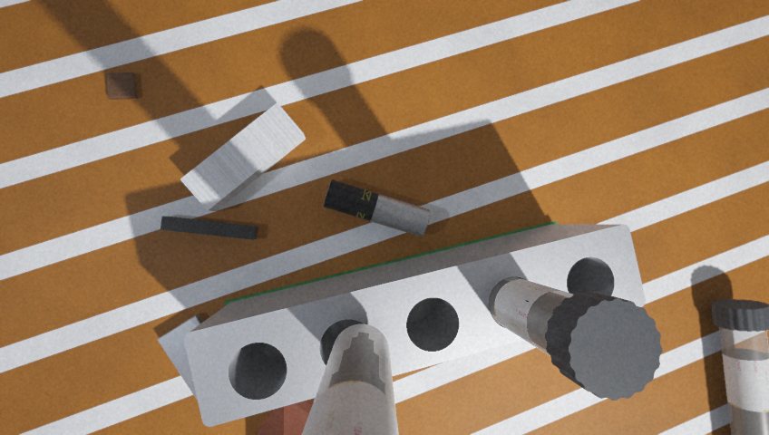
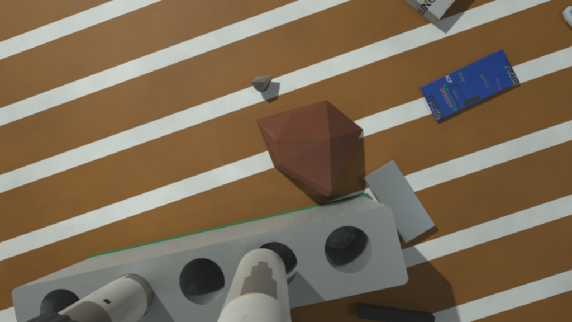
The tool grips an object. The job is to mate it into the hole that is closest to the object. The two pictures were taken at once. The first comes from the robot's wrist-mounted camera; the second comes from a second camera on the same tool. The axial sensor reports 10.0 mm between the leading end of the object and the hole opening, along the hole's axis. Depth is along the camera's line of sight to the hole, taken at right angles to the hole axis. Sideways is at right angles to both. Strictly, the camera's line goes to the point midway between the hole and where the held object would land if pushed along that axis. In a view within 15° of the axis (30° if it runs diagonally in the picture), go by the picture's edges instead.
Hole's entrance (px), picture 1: [347, 347]
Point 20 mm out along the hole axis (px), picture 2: [270, 276]
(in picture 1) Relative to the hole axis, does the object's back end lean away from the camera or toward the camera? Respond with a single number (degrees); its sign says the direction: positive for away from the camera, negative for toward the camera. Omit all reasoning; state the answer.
-0.7
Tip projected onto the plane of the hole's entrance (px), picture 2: [264, 266]
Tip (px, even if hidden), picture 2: [261, 271]
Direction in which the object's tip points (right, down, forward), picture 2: [-0.03, 0.03, 1.00]
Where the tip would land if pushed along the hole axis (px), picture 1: [360, 345]
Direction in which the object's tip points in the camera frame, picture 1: [-0.03, 0.03, 1.00]
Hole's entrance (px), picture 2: [274, 265]
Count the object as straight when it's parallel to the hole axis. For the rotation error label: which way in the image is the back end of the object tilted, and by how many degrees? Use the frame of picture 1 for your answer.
Left, 5.0°
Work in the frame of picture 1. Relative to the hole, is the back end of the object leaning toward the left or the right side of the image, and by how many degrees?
Toward the left side, 5.0 degrees
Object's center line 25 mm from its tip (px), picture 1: [358, 372]
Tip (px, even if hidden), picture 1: [361, 351]
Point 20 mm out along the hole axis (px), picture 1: [348, 361]
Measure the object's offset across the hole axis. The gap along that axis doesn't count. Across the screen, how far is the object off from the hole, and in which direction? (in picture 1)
5.7 mm to the right
